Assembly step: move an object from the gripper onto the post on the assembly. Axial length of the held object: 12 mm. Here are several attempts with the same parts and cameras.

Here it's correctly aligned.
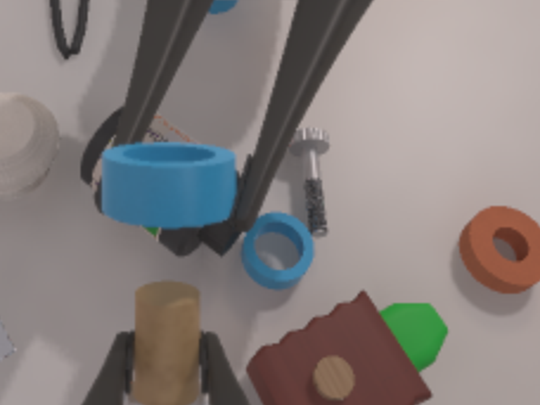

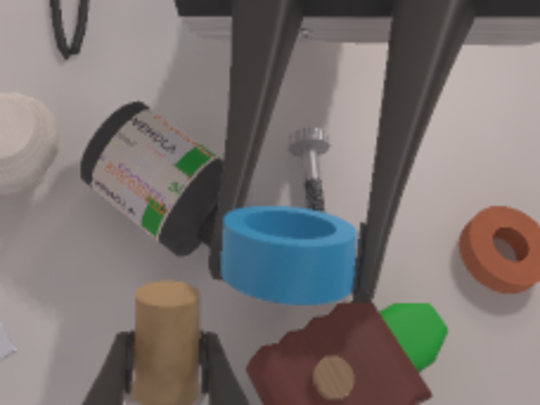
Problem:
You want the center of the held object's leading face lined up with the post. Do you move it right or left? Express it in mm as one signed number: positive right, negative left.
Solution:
-26.4
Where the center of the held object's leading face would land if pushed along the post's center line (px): [285, 292]
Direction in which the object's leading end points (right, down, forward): [-0.05, 1.00, 0.05]

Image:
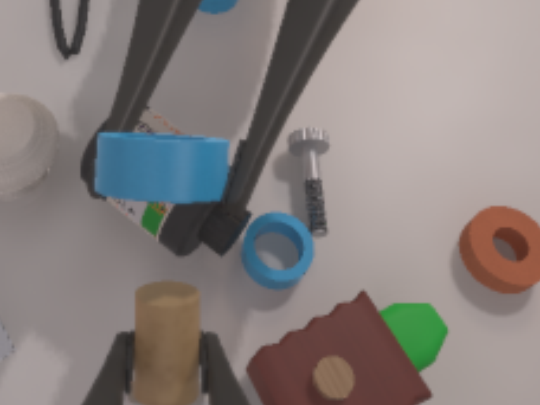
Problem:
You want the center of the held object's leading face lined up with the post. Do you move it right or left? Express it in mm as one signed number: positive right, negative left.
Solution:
1.7
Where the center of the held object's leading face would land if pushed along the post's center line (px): [159, 292]
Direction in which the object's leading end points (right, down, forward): [-0.05, 1.00, -0.07]
